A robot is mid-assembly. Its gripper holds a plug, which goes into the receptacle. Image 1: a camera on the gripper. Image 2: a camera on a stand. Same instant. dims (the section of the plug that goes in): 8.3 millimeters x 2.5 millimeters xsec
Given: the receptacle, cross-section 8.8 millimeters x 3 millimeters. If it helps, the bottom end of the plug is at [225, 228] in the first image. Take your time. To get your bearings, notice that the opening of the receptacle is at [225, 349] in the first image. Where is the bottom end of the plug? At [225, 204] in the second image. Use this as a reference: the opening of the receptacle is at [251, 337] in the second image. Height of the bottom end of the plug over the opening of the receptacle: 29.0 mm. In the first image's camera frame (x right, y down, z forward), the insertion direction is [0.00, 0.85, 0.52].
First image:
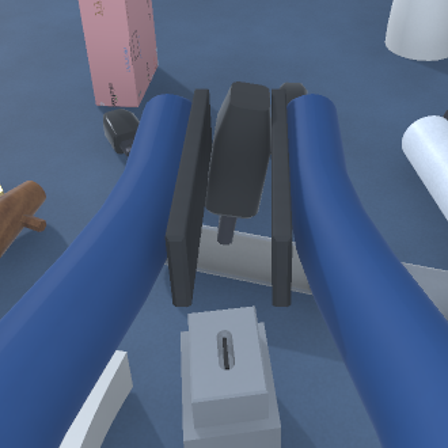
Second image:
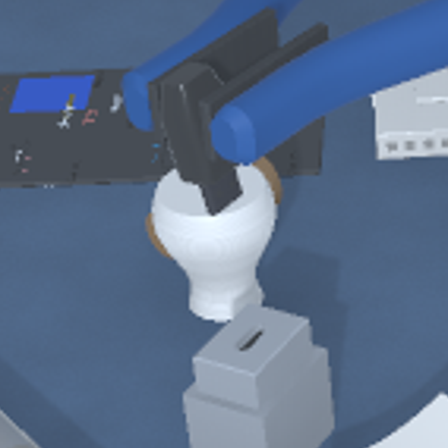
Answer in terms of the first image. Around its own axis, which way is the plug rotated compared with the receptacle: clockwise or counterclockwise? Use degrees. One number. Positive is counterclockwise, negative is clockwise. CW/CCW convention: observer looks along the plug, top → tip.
-8
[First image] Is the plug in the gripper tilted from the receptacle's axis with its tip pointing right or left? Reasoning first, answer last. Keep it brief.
Tip at [225, 228]
20 mm back along its center line: [244, 125]
If it were straight, that would be at [220, 126]
The difference has a component of 24.4 px right
At about 6.82 px/mm, that's 24.4 / 6.82 = 3.6 mm
Its top leans asin(3.6 / 20) = 10° that way, so its tip points left
Final answer: left
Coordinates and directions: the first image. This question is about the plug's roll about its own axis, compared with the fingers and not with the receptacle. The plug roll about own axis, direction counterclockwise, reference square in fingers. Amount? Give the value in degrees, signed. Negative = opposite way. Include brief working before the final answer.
Across its tip, its midline runs from [217, 227] to [233, 229]
Square in the fingers, that would run from [217, 227] to [233, 229]
So it's rolled about 0°
Final answer: 0
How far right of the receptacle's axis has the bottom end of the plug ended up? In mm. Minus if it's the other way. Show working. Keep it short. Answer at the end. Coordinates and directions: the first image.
Tip at [225, 228], receptacle at [225, 349]
Gap along the axis ≈ 29.0 mm
Pushed straight in, it lands at [231, 344]
Its miss has a component of 5.8 px right
Scale that way ≈ 5.38 px/mm
Offset = 5.8 / 5.38 = 1.1 mm
Final answer: 1.1
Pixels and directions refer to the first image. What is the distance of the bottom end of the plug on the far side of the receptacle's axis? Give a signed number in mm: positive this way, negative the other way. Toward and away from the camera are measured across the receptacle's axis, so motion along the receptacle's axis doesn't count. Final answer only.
0.9
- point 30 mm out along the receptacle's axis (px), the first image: [218, 228]
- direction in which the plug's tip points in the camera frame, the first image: [-0.18, 0.86, 0.48]
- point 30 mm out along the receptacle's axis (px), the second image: [233, 197]
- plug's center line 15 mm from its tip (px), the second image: [201, 127]
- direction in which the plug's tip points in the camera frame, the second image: [0.23, 0.78, 0.58]
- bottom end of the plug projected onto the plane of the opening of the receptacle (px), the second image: [243, 338]
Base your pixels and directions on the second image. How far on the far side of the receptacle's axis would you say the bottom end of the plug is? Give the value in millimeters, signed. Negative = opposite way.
-0.1
